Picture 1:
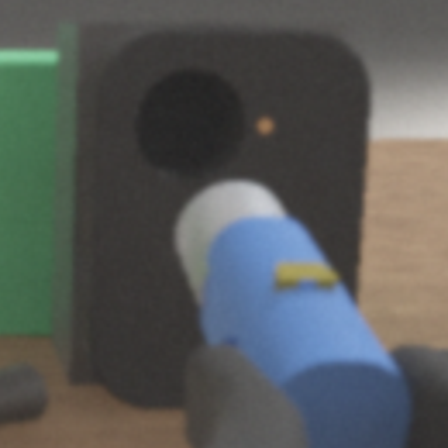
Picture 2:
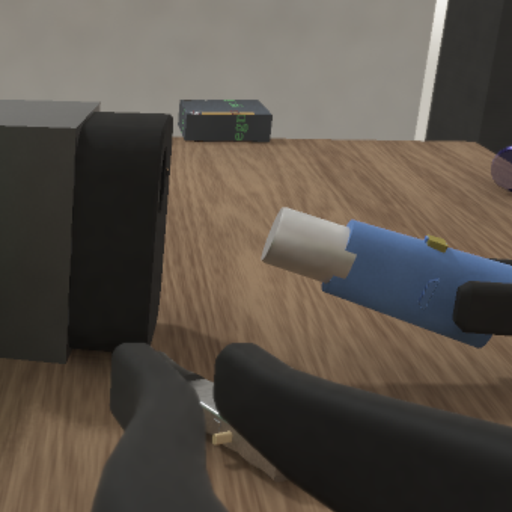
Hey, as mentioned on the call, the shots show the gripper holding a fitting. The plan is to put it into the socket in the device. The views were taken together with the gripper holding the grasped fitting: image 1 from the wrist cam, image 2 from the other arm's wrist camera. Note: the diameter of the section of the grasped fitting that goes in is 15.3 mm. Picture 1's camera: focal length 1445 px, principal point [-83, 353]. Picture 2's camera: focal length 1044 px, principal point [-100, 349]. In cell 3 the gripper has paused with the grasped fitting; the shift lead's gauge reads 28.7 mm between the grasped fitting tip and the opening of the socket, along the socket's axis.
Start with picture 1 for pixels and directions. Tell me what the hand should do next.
Swing the fitting's tail end 16° toward the top of the picture, pivoting on its tip. Shift the fitting 1 mm left and 13 mm toward the top of the picture. Then guide it straight in.

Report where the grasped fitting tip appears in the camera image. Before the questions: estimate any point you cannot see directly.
[229, 230]

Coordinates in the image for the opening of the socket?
[190, 125]

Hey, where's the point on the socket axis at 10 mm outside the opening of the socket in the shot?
[202, 130]

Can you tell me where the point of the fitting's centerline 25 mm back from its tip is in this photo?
[267, 310]

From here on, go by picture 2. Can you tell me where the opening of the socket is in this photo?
[162, 181]

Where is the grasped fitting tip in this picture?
[271, 234]

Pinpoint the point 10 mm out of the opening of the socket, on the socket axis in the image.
[201, 183]

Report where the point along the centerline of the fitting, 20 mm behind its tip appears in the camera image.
[348, 259]

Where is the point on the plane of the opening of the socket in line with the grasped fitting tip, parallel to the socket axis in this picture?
[159, 227]

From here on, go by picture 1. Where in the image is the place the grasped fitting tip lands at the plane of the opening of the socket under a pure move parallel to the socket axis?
[192, 205]

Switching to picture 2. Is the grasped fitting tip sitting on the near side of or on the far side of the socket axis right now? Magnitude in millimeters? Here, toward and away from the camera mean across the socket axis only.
4 mm to the far side

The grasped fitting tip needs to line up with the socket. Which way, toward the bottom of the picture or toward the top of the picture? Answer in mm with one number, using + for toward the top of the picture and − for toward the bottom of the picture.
12
